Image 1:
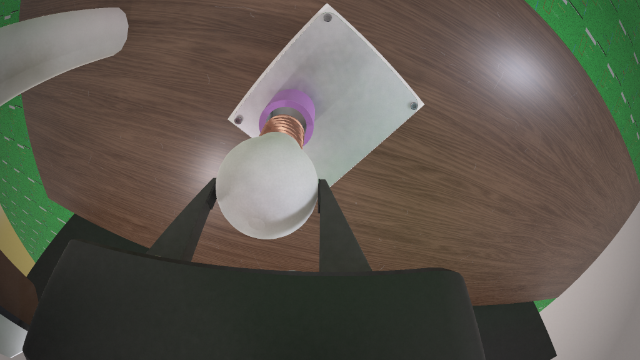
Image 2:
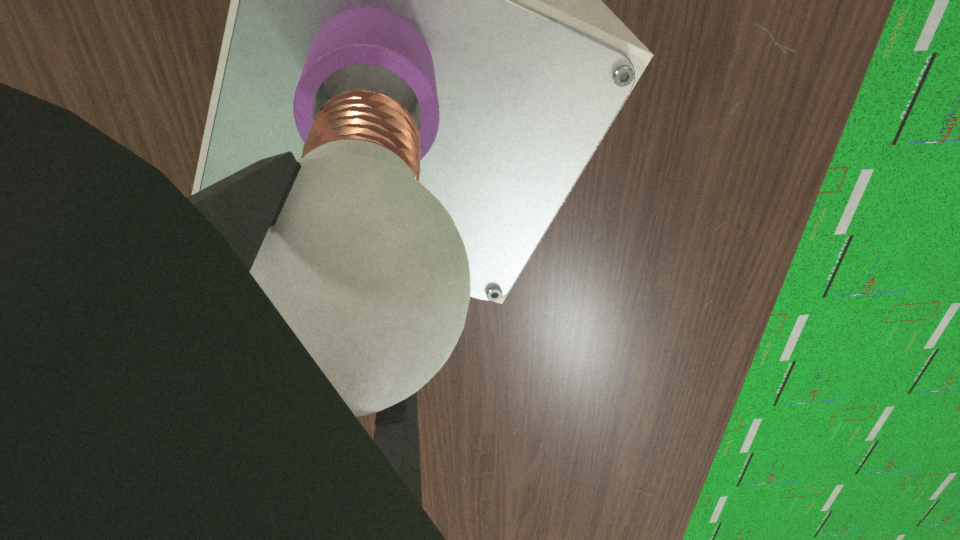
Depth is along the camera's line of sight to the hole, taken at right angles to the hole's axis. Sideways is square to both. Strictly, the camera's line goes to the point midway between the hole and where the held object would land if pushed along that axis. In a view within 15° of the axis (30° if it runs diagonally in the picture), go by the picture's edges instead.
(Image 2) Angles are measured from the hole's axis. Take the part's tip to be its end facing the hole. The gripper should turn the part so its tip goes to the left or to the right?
So the tip goes to the left.

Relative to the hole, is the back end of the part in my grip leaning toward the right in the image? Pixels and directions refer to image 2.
No

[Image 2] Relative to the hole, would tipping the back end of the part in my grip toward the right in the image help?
Yes
